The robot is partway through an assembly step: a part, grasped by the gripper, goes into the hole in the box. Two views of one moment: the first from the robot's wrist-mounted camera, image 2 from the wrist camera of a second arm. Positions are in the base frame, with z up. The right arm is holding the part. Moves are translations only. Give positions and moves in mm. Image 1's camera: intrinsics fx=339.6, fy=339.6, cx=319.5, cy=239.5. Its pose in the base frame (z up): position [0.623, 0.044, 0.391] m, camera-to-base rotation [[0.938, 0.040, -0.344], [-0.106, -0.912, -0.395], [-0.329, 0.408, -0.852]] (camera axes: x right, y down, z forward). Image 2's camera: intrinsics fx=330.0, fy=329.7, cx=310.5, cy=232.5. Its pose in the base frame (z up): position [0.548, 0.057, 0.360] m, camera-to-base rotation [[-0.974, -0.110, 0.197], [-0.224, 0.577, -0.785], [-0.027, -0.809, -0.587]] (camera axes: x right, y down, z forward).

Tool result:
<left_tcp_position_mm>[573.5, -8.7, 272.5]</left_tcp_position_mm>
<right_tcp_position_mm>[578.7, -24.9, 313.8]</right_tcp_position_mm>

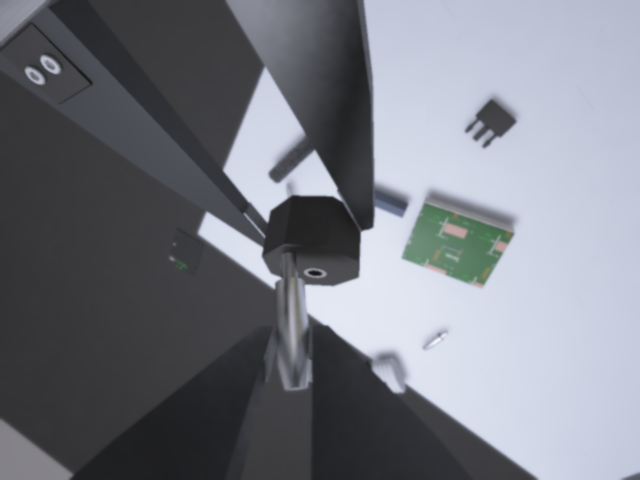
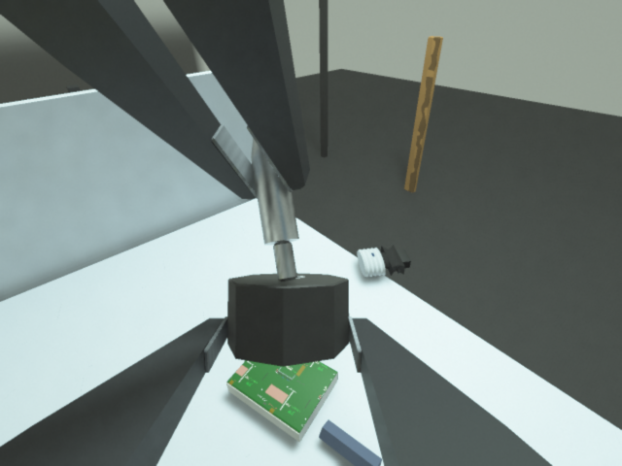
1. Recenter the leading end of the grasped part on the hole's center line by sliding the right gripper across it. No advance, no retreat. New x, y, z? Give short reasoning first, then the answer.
Now at [578.7, -24.9, 313.8]
Move by [3.9, -15.2, -12.0]
x: 578.7 + 3.9 = 582.6
y: -24.9 - 15.2 = -40.1
z: 313.8 - 12.0 = 301.8
Final answer: [582.6, -40.1, 301.8]
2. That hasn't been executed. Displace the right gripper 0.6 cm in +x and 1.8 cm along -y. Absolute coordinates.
[584.7, -42.9, 313.8]
